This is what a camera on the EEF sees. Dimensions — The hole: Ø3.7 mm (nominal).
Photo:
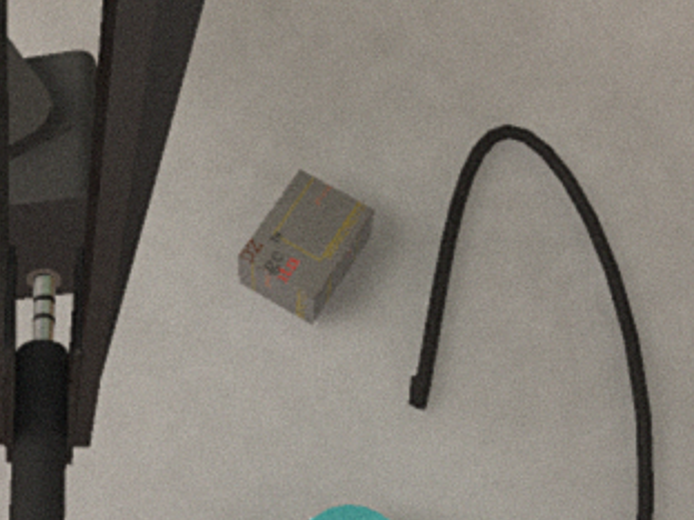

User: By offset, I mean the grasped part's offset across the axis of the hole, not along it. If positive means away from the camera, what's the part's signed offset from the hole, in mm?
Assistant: -9.4 mm
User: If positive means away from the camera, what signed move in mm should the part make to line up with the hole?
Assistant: +9.4 mm
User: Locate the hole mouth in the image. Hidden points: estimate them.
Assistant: [43, 279]
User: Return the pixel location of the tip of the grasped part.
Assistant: [45, 279]
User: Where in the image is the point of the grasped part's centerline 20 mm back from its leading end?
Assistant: [41, 387]
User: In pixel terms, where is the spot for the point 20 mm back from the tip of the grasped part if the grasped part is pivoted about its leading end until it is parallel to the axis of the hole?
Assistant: [41, 387]
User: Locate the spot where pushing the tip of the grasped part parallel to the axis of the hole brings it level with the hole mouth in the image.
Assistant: [46, 245]
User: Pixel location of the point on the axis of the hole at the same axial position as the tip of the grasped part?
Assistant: [42, 313]
